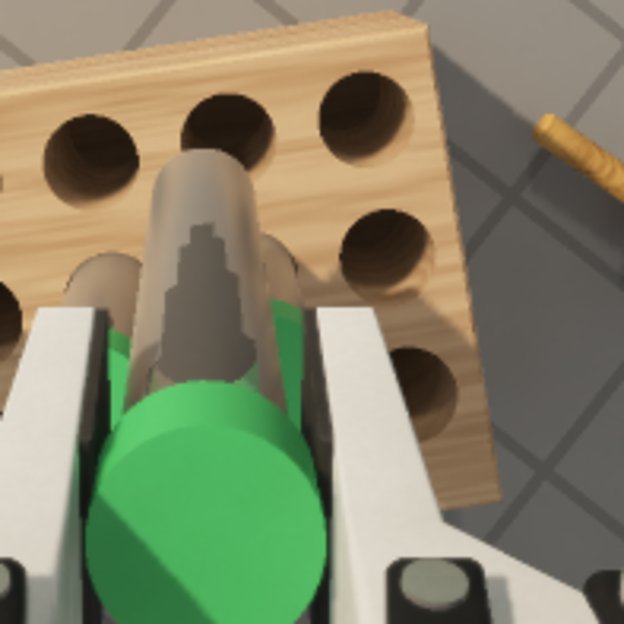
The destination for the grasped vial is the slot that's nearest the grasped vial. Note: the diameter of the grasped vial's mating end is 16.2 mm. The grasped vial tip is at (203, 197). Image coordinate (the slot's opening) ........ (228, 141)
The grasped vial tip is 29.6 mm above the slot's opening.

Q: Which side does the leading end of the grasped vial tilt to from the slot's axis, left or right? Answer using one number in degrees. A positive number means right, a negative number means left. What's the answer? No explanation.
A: 0

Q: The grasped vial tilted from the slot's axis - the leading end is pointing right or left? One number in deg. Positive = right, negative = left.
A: 0

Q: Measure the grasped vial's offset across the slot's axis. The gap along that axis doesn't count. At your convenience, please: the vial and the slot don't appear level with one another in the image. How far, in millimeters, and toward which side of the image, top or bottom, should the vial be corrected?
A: Toward the top, 4.9 mm

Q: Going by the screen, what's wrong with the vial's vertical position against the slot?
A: It's low

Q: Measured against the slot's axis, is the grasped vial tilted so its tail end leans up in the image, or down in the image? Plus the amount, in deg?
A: 4° down

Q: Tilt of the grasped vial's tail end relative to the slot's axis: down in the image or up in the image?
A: Down

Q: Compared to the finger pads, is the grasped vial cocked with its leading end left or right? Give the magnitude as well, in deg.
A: 0°

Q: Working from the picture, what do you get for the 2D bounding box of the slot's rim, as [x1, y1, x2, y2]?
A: [180, 92, 276, 189]

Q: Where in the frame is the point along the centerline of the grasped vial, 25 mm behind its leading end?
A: (203, 240)

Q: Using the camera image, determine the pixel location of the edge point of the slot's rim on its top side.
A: (228, 92)

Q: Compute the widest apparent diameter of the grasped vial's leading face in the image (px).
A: 93

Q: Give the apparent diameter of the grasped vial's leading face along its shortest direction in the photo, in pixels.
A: 91

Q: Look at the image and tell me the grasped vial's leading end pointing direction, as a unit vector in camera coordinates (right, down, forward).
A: [0.00, -0.06, 1.00]

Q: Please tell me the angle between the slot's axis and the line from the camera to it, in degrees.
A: 8

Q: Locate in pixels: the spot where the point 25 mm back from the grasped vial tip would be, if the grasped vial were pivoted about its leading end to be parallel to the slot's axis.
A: (203, 228)

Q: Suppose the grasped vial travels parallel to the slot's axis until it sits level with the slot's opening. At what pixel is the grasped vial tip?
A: (203, 168)

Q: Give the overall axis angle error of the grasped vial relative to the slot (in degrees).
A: 4
